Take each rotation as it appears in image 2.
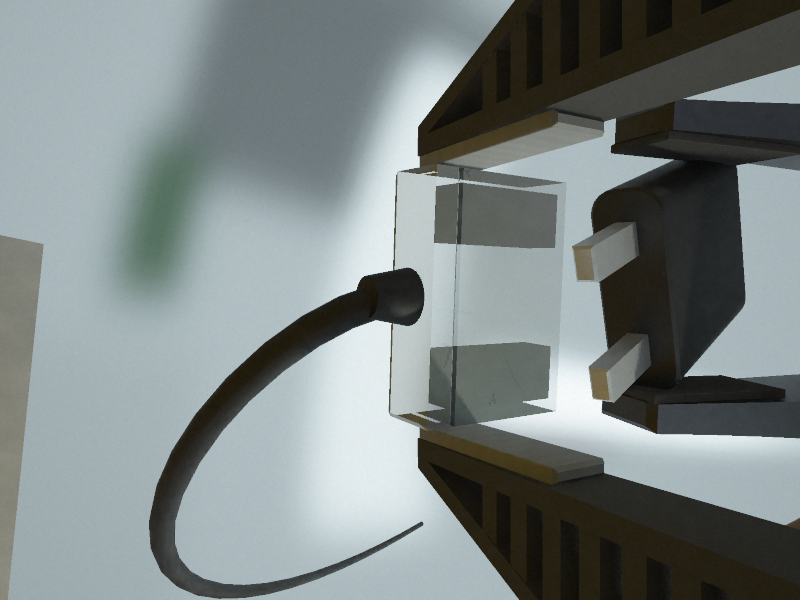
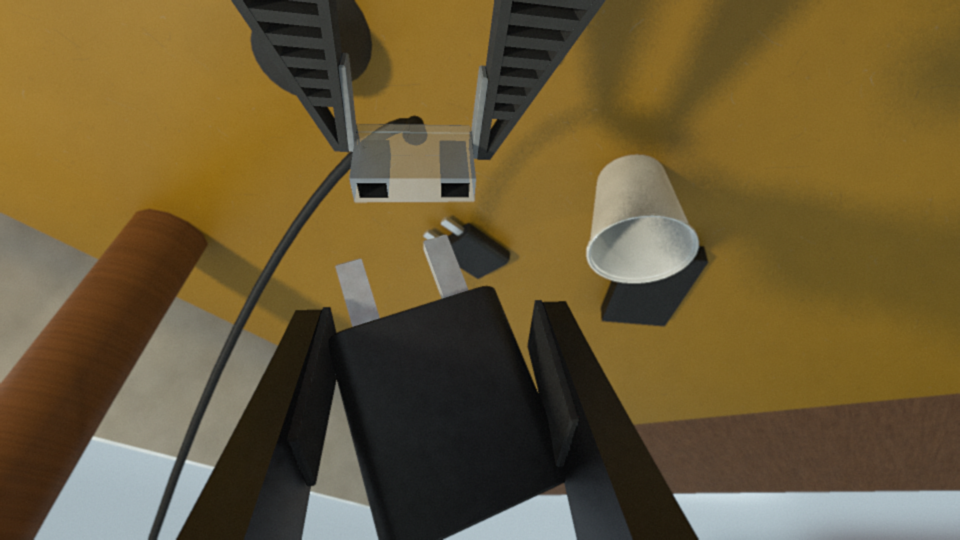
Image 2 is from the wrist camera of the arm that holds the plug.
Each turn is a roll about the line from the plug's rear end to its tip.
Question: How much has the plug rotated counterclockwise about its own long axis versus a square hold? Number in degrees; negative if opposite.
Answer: -2
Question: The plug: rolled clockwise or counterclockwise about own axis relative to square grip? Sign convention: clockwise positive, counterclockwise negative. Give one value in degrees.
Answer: +2
